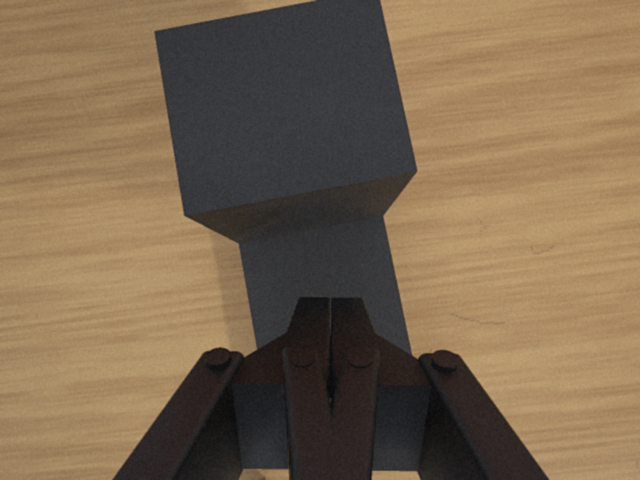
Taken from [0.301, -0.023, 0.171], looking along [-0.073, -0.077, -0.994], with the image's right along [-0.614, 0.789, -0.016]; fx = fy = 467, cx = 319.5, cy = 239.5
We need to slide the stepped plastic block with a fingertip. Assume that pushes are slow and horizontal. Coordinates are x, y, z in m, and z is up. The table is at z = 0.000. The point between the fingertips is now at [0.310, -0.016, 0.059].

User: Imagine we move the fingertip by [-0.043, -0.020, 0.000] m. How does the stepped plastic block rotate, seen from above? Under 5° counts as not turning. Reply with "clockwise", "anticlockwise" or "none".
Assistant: anticlockwise

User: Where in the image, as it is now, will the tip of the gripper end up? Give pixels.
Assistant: [371, 147]
